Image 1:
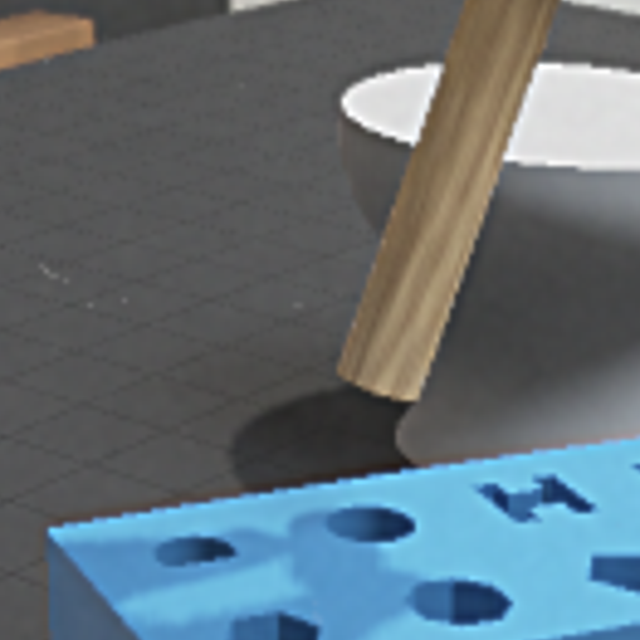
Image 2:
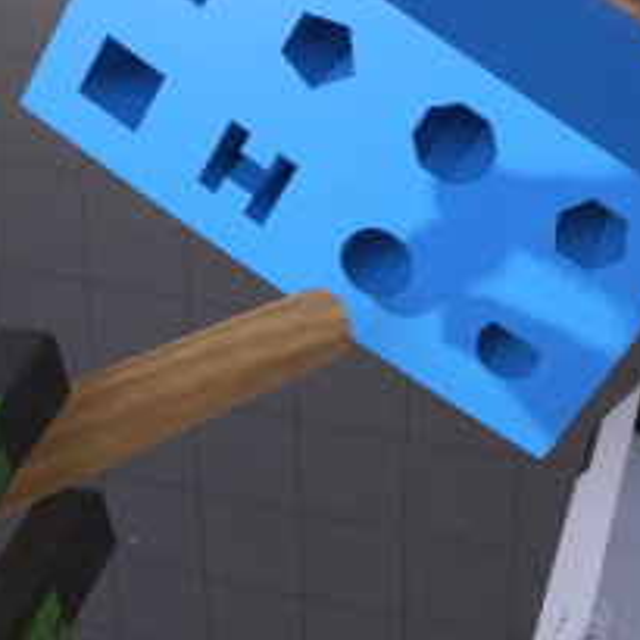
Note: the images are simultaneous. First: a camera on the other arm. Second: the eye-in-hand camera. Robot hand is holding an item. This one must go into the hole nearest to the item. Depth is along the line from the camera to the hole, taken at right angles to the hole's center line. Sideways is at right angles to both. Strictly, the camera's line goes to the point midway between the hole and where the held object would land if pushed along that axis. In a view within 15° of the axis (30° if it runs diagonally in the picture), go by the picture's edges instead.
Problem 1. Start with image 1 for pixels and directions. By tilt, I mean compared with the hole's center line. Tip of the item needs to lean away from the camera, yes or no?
Yes

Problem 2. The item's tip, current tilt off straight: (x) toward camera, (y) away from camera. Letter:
x

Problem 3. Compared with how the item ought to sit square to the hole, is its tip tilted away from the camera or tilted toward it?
Toward it

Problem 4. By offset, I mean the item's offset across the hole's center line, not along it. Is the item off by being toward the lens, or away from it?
Away from the lens, 3.8 mm.

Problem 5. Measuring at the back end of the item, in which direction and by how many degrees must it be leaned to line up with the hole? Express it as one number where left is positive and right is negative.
+17°
